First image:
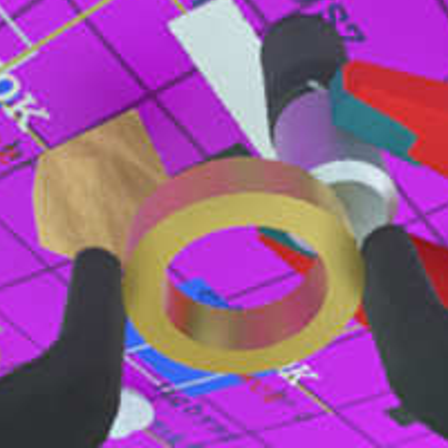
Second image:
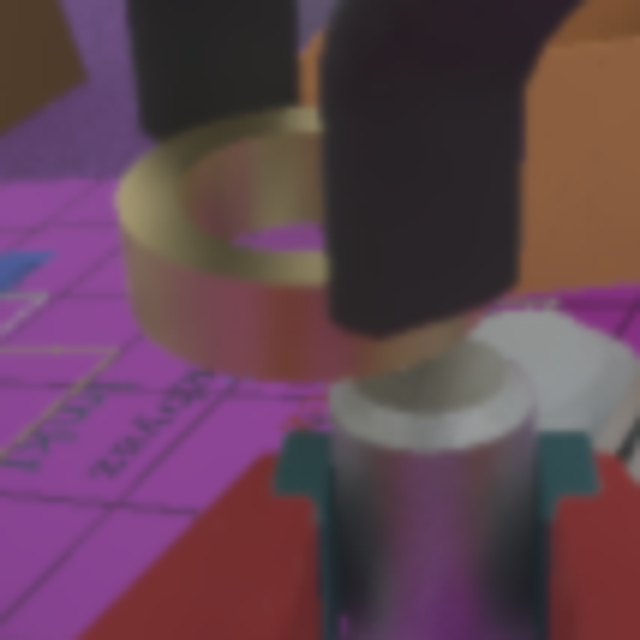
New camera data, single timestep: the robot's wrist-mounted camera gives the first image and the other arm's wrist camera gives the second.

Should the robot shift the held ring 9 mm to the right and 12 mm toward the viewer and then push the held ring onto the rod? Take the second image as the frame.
No. Tilt the held ring's back end 3 degrees away from the viewer, pivoting on its leading end. Then make that move, and guide it straight on.
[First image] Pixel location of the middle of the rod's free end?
[343, 218]
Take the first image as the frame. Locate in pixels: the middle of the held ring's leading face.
[239, 251]
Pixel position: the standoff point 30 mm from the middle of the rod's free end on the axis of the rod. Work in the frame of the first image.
[376, 360]
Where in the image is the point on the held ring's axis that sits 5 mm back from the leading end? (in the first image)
[242, 272]
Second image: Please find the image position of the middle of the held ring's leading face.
[314, 283]
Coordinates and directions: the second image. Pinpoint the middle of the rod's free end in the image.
[431, 372]
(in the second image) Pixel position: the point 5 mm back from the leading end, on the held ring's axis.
[312, 233]
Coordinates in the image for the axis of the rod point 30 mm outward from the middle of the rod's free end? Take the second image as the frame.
[420, 16]
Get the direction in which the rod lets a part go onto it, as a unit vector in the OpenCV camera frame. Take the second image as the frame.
[0.02, 0.87, 0.49]
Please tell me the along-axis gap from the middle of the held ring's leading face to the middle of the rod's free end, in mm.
3 mm
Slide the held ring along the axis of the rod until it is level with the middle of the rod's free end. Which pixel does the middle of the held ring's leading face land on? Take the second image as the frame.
[316, 309]
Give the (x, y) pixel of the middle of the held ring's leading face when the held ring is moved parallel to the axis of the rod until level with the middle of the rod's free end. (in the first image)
[239, 241]
